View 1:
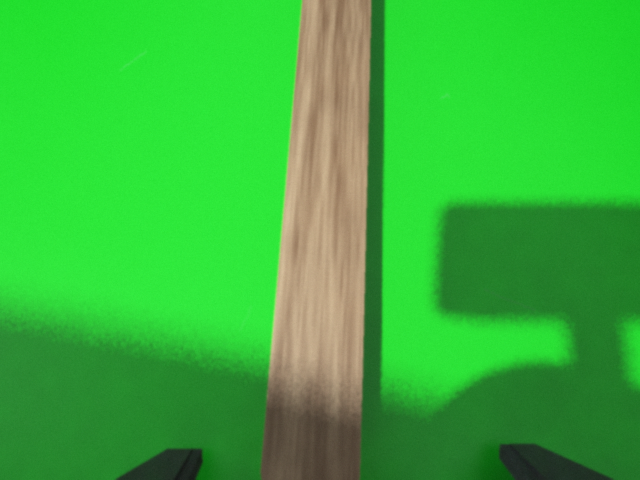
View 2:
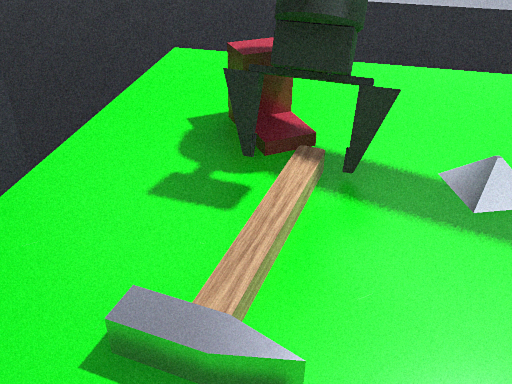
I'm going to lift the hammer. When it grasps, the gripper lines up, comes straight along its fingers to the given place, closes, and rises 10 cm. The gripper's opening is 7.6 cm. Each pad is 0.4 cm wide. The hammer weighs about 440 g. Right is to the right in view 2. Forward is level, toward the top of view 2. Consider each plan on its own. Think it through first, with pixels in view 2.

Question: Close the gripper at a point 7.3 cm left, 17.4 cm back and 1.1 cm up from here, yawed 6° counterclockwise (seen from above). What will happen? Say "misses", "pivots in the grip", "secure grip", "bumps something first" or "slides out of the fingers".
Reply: Open fingertips: (113, 299) and (251, 322)
Their height above the table: 1.6 cm
Way in: clear.
The fingers overlap it by 1.0 cm from their tips.
Width at the pads: 5.5 cm
Once gripped, the pads press on it about 10° from head-on.
Weight: about 440 g
Center of mass: (202, 322)
The pads can hold that.
Answer: secure grip

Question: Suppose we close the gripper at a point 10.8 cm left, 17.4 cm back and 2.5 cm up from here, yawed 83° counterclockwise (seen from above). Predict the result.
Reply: Open fingertips: (55, 345) and (152, 247)
Their height above the table: 3.0 cm
Way in: clear.
Between the pads: nothing. They close 0.7 cm short of it.
Answer: The fingers miss it, and close on air.

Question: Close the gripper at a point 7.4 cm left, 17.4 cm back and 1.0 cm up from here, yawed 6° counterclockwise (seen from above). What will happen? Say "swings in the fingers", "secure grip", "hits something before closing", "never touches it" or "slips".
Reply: Open fingertips: (112, 301) and (251, 324)
Their height above the table: 1.5 cm
Way in: clear.
The fingers overlap it by 1.1 cm from their tips.
Width at the pads: 5.5 cm
Once gripped, the pads press on it about 10° from head-on.
Weight: about 440 g
Center of mass: (202, 322)
The pads can hold that.
Answer: secure grip
